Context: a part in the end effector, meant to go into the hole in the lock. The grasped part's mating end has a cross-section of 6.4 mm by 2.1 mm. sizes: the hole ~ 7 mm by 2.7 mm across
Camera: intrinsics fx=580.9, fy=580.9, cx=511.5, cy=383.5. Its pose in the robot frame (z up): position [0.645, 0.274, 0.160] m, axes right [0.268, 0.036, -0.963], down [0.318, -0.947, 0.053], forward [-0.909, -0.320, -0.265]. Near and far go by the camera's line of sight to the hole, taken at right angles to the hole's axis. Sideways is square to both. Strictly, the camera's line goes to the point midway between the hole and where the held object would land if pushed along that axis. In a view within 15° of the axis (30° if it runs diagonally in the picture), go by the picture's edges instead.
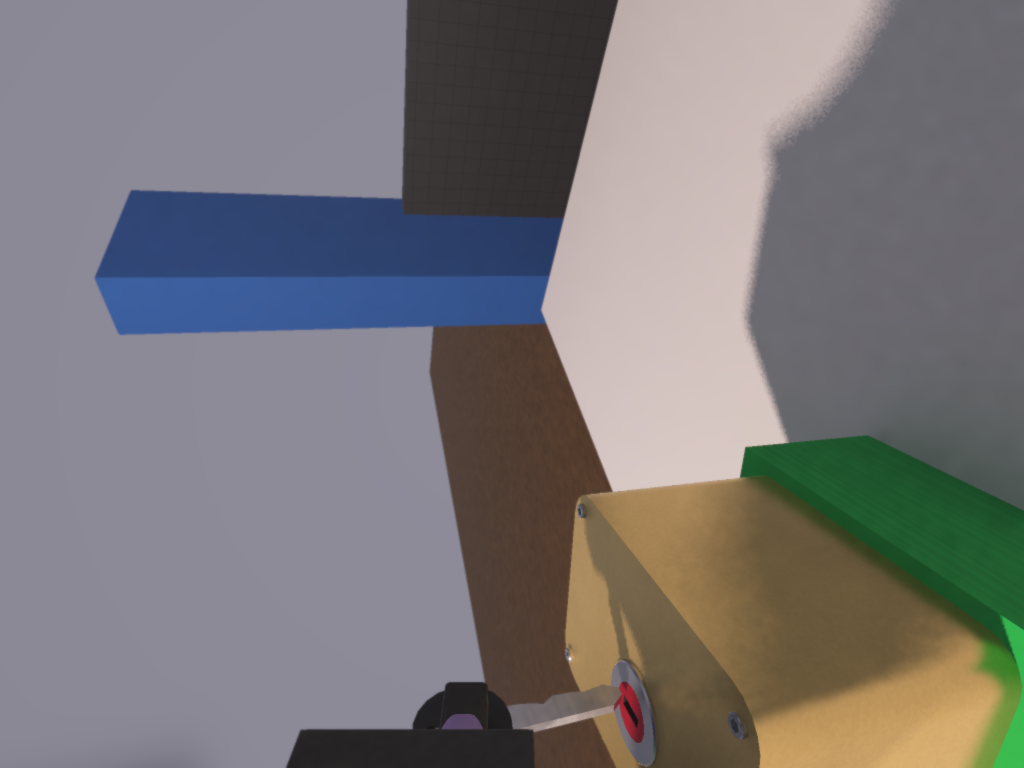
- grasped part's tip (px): [619, 694]
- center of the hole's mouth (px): [630, 711]
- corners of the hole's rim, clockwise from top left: [624, 694], [638, 720], [637, 729], [623, 703]
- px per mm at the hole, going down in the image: 5.1
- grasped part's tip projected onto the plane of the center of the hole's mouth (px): [626, 692]
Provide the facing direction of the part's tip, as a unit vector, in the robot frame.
[0.00, 0.04, -1.00]
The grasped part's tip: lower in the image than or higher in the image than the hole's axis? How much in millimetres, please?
higher, 3.8 mm
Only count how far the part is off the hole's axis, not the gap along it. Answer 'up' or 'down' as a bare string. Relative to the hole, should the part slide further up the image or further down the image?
down
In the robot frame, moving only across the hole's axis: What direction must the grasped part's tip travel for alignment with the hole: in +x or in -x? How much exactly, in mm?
+x, 2.8 mm
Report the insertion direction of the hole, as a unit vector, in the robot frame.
[0.00, 0.00, -1.00]
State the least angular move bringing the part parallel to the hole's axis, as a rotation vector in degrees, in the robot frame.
[-2, 0, 0]
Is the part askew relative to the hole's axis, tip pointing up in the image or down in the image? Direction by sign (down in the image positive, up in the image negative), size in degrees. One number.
-1
